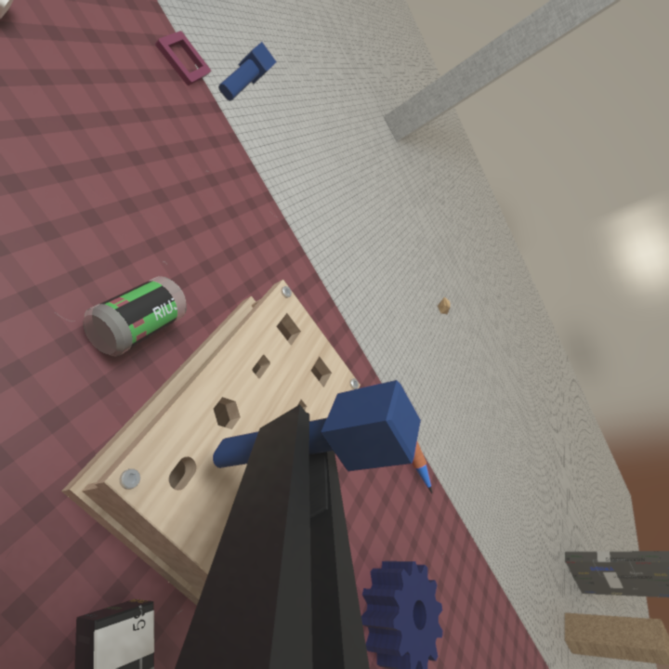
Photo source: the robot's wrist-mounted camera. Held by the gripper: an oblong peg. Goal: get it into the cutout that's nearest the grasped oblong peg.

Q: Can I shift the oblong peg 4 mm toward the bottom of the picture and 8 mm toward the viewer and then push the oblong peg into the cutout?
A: No. Tilt the oblong peg's back end 7° toward the viewer, pivoting on its tip. Then make that move, and guide it straight in.

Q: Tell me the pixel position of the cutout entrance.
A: (182,473)

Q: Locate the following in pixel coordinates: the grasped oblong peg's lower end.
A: (222,452)

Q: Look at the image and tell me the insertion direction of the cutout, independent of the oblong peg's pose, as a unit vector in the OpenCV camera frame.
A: [-0.76, 0.29, 0.58]

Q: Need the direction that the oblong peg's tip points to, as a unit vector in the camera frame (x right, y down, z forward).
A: [-0.84, 0.26, 0.49]

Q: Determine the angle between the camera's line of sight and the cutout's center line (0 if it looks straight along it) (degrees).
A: 32°

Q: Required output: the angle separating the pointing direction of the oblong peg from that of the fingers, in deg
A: 68°

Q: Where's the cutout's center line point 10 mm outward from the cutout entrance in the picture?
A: (198,469)

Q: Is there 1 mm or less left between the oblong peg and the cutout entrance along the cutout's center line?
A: no

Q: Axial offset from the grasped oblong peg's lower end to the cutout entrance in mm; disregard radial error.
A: 14 mm

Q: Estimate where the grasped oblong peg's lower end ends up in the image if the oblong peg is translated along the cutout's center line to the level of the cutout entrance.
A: (199,458)

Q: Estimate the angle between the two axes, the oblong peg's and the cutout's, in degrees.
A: 7°
